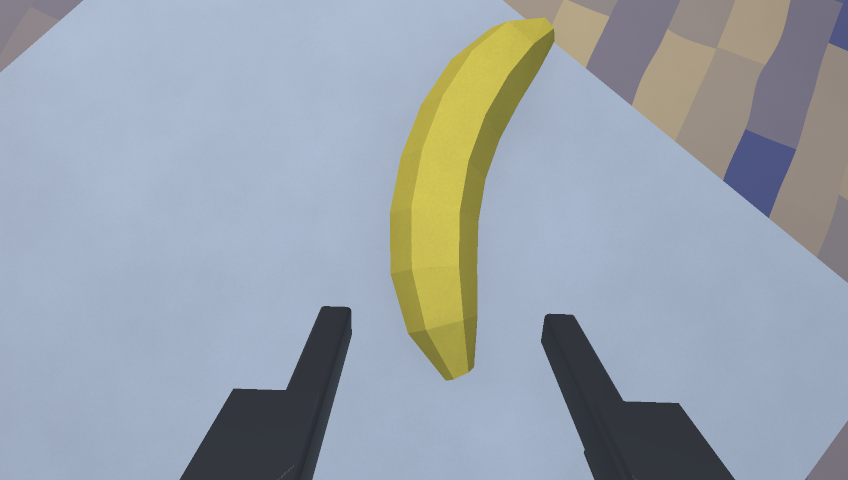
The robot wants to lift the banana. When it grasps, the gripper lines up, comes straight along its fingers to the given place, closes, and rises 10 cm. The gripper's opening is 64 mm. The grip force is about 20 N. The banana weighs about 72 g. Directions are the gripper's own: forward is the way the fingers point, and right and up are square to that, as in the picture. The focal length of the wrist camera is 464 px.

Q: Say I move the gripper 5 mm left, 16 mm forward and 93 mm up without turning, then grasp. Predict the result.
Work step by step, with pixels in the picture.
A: Open fingertips: (336, 19) and (551, 28)
Their height above the table: 53 mm
Way in: clear.
Between the pads: nothing. They close 26 mm short of it.
Answer: The fingers miss it, and close on air.

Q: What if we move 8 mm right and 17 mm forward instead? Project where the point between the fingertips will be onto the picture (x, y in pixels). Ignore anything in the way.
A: (466, 300)

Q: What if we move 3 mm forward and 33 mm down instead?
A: (441, 397)

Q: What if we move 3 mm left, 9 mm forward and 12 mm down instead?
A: (435, 338)
